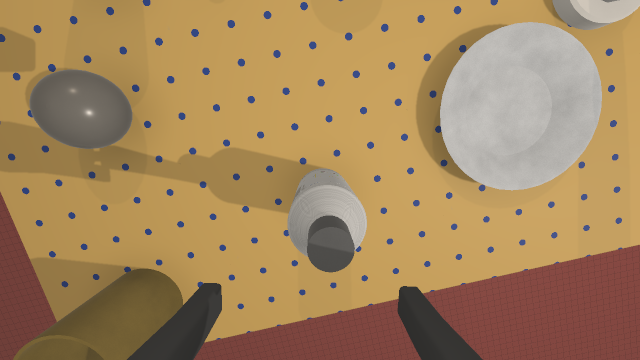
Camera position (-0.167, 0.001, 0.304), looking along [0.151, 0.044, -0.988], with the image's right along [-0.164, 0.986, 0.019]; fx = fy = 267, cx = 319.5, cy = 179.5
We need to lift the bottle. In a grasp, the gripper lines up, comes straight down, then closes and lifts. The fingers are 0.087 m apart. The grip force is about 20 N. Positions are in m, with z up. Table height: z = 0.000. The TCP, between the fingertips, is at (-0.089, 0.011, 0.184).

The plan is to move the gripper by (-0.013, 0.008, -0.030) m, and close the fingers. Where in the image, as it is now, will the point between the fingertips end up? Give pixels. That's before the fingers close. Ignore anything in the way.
(327, 251)

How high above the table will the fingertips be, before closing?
0.153 m

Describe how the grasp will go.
It's held firmly, and lifts cleanly.

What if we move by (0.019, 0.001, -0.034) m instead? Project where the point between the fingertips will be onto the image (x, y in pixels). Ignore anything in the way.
(308, 295)

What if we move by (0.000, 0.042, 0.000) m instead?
(393, 311)

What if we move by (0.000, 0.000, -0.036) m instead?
(311, 264)

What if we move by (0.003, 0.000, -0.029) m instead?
(310, 275)

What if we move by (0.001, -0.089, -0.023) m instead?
(155, 254)

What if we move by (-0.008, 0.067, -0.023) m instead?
(426, 279)

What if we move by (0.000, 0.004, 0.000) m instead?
(319, 300)

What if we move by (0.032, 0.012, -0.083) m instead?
(320, 276)
